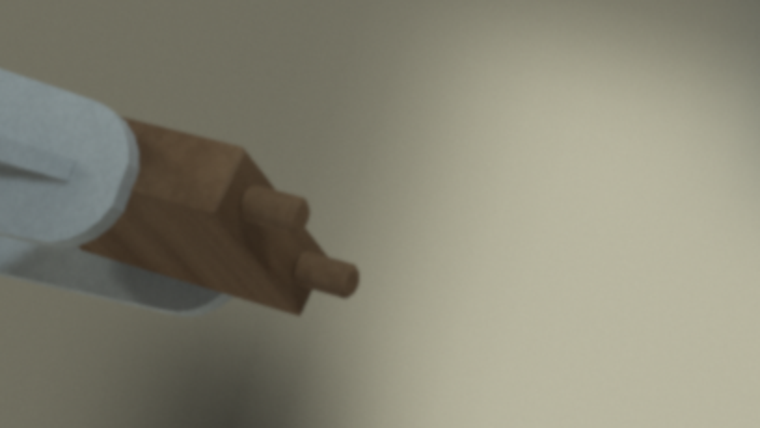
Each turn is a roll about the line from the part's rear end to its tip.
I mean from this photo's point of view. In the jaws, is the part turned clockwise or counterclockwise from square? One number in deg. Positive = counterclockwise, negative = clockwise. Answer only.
-10.1
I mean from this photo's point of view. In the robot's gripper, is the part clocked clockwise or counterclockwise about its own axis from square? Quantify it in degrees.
10.1° clockwise
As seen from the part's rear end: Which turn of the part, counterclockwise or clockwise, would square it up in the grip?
Clockwise
